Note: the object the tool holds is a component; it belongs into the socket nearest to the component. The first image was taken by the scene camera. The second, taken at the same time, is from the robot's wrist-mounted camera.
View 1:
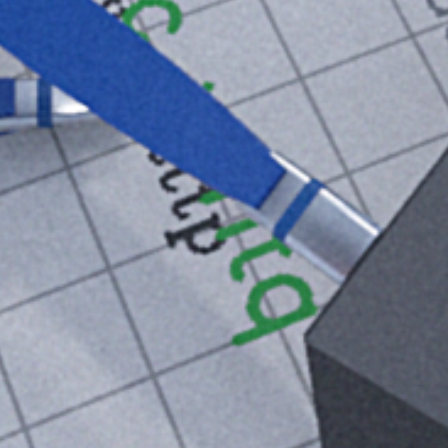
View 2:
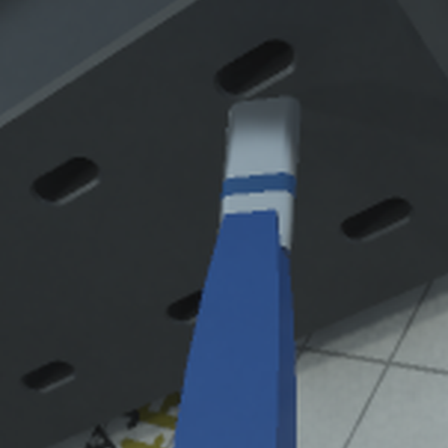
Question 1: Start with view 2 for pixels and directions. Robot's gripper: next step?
Tilt the component's tail end 3° right and 12° closer to the camera, pivoting on its leading end. Turn it 21° counterclockwise, as seen from its tail end. Move the component 1.0 mm left and 1.3 mm closer to the camera. Then guide it straight in.
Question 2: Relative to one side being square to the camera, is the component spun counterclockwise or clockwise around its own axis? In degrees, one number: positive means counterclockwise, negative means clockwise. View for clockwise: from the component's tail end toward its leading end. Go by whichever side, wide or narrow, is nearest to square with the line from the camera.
17
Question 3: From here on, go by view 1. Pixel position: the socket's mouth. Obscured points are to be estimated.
[394, 267]
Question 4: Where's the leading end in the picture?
[365, 259]
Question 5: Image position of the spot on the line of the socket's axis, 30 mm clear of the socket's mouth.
[143, 121]
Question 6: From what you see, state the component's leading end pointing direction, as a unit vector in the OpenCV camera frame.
[0.74, 0.46, -0.49]
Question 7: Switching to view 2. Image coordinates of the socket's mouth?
[255, 70]
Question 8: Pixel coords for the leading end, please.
[265, 107]
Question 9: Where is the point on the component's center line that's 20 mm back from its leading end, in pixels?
[249, 301]
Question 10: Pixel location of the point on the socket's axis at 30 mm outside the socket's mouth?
[247, 323]
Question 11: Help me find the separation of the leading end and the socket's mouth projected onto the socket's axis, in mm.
3.3
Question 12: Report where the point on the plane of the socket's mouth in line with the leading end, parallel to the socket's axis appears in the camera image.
[266, 82]
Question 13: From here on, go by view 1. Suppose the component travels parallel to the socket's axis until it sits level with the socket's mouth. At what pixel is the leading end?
[394, 276]
